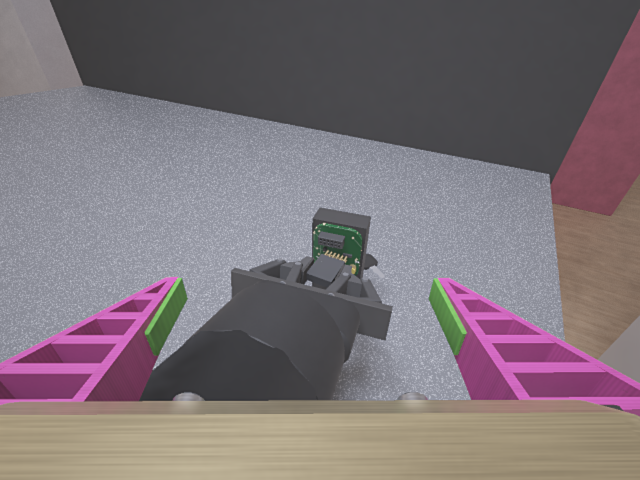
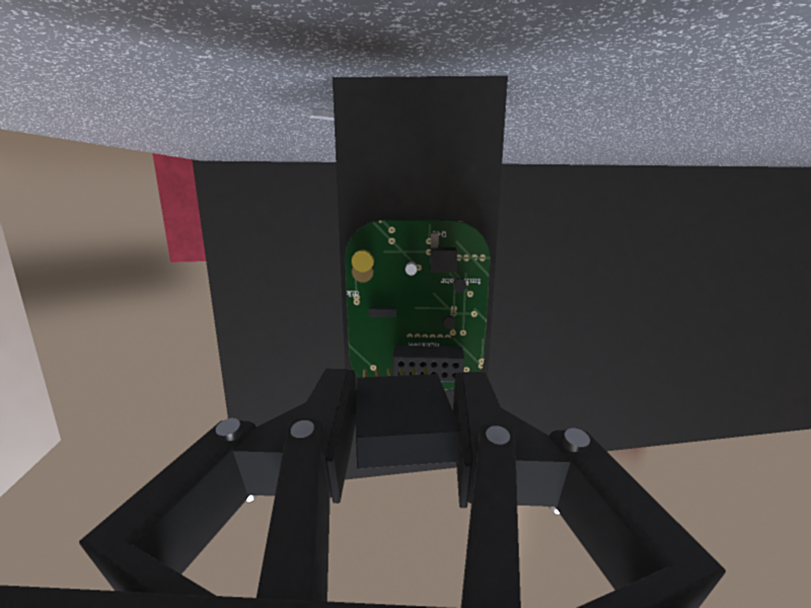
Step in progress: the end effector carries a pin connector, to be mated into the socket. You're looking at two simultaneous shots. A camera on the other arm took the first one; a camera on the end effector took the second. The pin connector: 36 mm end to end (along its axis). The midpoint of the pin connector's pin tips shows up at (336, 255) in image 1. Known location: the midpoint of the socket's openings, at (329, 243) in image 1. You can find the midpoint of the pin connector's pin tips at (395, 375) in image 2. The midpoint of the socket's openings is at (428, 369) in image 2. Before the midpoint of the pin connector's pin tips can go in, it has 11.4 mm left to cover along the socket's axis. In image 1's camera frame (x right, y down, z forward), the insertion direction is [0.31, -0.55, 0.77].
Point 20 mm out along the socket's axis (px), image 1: (323, 256)
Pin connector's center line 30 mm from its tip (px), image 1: (321, 276)
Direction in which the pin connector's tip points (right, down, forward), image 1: [0.45, -0.53, 0.72]
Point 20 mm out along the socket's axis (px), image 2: (428, 401)
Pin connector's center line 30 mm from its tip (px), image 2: (406, 434)
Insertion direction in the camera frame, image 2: [0.05, -0.29, 0.96]
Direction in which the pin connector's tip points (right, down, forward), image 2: [-0.11, -0.27, 0.96]
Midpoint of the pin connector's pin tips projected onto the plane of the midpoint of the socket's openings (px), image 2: (397, 359)
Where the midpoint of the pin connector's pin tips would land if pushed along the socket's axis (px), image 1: (340, 248)

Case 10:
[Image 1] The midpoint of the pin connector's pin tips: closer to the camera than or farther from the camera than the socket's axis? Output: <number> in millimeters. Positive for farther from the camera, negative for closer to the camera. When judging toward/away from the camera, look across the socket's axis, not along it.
0

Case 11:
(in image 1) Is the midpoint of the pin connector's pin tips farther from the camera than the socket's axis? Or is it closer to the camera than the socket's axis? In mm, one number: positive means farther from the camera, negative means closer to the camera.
0

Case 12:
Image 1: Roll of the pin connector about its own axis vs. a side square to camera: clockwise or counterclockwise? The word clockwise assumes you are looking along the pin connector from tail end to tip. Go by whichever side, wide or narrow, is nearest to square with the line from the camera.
Counterclockwise

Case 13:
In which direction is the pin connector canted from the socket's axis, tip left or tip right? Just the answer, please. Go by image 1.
Right

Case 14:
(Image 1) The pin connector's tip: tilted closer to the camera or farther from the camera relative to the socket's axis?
Closer

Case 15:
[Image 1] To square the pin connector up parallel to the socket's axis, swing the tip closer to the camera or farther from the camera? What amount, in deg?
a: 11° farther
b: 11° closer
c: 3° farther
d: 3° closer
c

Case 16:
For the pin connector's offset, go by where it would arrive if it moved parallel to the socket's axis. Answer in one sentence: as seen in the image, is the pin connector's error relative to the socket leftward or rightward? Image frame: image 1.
Its error is rightward.

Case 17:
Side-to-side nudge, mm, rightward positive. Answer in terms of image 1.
-10 mm

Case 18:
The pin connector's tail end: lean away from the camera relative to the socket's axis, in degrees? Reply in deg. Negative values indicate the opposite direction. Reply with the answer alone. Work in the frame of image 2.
-1
